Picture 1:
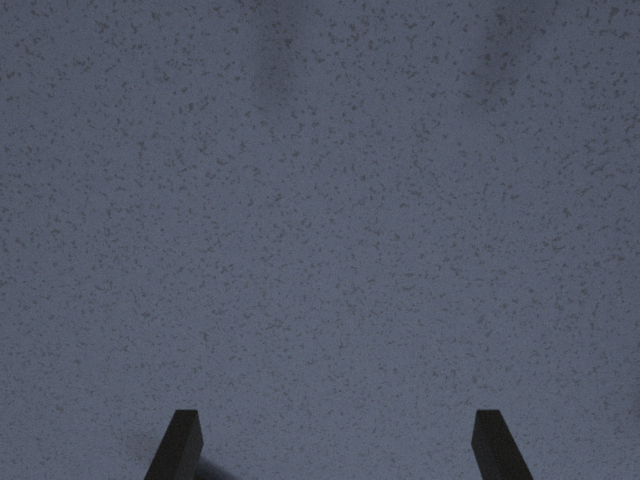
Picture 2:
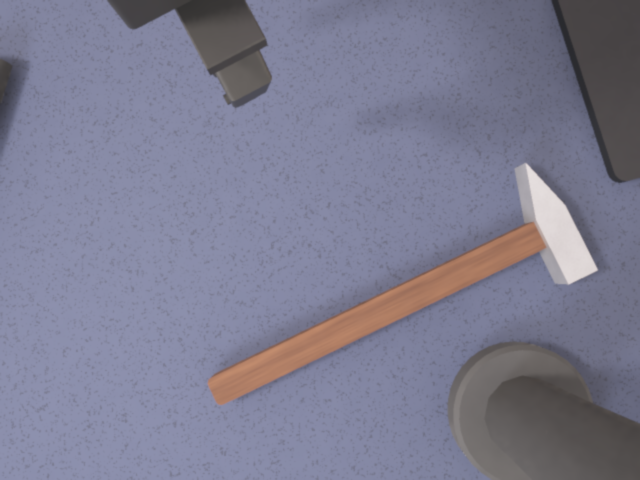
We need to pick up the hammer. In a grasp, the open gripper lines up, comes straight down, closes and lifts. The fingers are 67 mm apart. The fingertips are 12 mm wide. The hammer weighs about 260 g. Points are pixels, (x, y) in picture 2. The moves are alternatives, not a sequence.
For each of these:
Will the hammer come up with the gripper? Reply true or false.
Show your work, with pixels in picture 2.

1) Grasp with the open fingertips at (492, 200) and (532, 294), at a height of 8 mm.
Way in: clear.
The fingers overlap it by 8 mm from their tips.
Width at the pads: 19 mm
Once gripped, the pads press on it head-on.
Weight: about 260 g
Center of mass: (524, 244), 8 mm horizontally from the middle of where it's gripped
The pads can hold that.
Answer: true

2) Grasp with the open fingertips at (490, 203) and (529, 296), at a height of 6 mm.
Way in: clear.
The fingers overlap it by 10 mm from their tips.
Width at the pads: 19 mm
Once gripped, the pads press on it head-on.
Weight: about 260 g
Center of mass: (524, 244), 9 mm horizontally from the middle of where it's gripped
The pads can hold that.
Answer: true

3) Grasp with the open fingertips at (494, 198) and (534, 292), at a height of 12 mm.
Way in: clear.
The fingers overlap it by 4 mm from their tips.
Width at the pads: 19 mm
Once gripped, the pads press on it head-on.
Weight: about 260 g
Center of mass: (524, 244), 7 mm horizontally from the middle of where it's gripped
The pads can hold that.
Answer: true

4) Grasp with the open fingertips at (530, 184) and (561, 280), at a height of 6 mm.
Way in: a finger hits the hammer at (580, 278).
Answer: false

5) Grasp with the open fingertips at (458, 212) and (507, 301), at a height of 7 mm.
Way in: clear.
The fingers overlap it by 9 mm from their tips.
Width at the pads: 19 mm
Once gripped, the pads press on it head-on.
Weight: about 260 g
Center of mass: (524, 244), 27 mm horizontally from the middle of where it's gripped
The pads can hold that.
Answer: true

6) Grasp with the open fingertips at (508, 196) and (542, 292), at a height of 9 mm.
Way in: clear.
The fingers overlap it by 7 mm from their tips.
Width at the pads: 19 mm
Once gripped, the pads press on it about 5° from head-on.
Weight: about 260 g
Center of mass: (524, 244), 3 mm horizontally from the middle of where it's gripped
The pads can hold that.
Answer: true

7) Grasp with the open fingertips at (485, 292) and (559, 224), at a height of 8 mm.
Way in: a finger hits the hammer at (561, 215).
Answer: false

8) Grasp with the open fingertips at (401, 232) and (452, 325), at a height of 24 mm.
Way in: clear.
Between the pads: nothing. They close 8 mm short of it.
Answer: false
